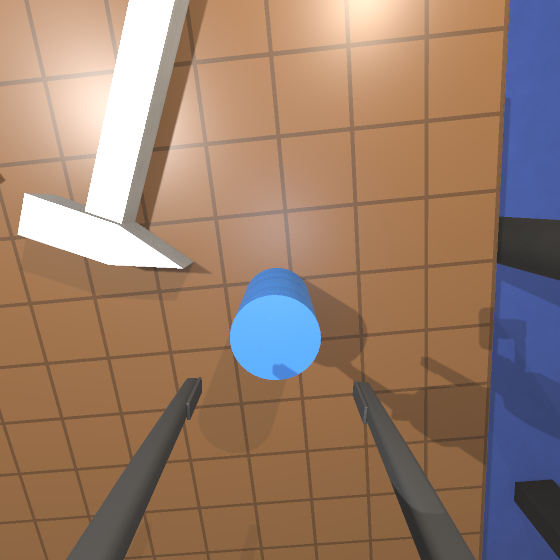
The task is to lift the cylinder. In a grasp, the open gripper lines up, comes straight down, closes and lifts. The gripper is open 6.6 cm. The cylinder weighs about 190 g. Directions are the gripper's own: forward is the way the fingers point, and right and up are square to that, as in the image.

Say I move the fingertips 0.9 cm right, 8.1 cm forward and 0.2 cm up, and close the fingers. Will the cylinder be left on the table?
Yes.

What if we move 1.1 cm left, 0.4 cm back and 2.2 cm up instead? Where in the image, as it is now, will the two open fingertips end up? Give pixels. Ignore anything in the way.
(171, 339) and (331, 342)

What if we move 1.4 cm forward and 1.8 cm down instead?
(209, 402) and (344, 405)
